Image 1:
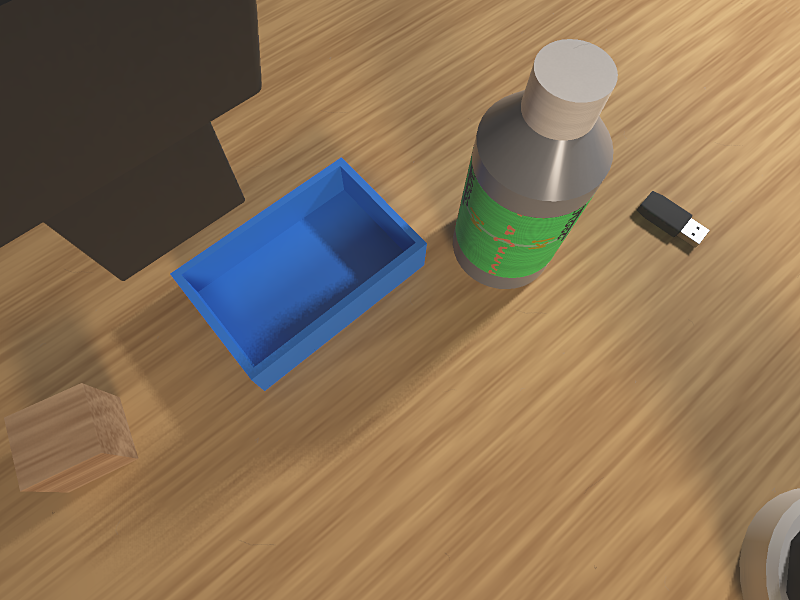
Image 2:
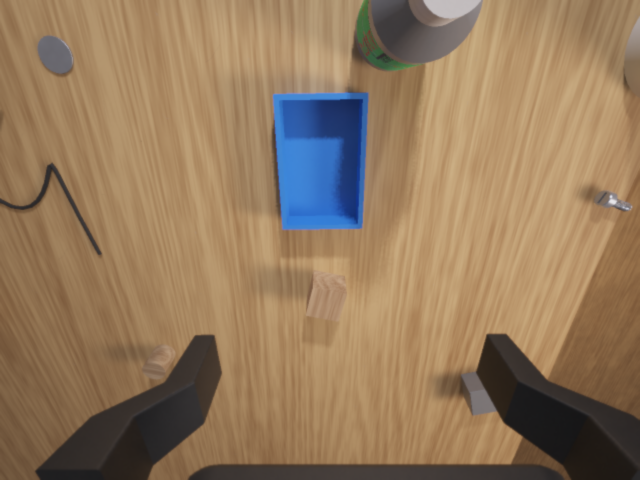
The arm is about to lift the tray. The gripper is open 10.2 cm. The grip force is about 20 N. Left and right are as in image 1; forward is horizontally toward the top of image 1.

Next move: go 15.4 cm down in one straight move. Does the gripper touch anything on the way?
No
